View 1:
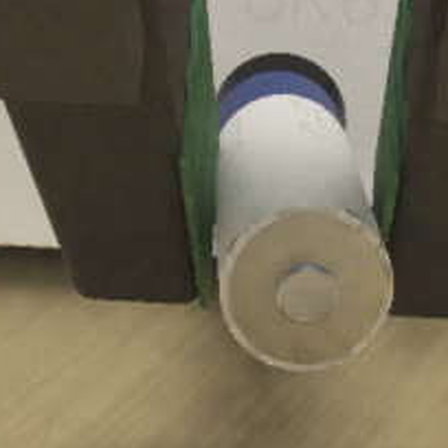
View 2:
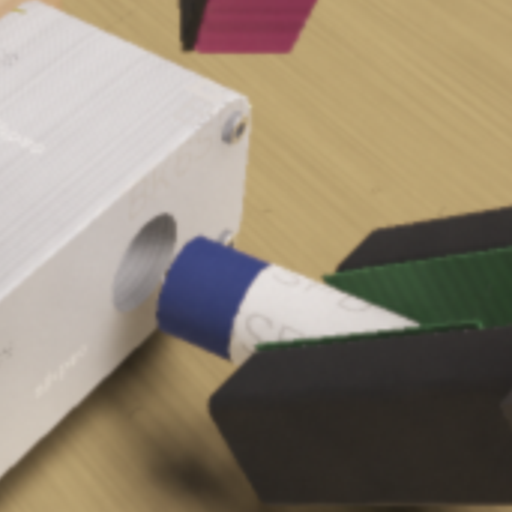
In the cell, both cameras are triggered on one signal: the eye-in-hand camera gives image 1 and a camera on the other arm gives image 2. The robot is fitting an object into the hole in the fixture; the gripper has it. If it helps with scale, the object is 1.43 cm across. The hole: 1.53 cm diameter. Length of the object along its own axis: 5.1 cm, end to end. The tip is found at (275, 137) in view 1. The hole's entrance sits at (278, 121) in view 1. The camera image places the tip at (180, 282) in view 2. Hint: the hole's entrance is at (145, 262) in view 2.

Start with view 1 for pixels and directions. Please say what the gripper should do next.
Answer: Tilt the object's back end 5.1° left and 2.1° away from the camera, pivoting on its tip. Then guide it straight in.
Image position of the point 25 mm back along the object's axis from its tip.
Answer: (289, 203)
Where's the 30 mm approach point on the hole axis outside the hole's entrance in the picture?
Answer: (265, 205)
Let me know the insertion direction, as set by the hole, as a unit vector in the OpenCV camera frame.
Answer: [0.09, -0.51, 0.85]
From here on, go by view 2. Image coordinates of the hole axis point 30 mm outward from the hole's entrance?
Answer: (333, 365)
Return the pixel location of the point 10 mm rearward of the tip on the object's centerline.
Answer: (246, 310)
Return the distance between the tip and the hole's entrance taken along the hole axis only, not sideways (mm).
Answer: 6
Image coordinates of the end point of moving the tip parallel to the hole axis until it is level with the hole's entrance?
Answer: (144, 263)
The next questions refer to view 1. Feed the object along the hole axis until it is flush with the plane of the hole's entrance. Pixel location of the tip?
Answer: (278, 122)
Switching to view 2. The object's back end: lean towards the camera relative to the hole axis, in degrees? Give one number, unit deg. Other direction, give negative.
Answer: -2.3
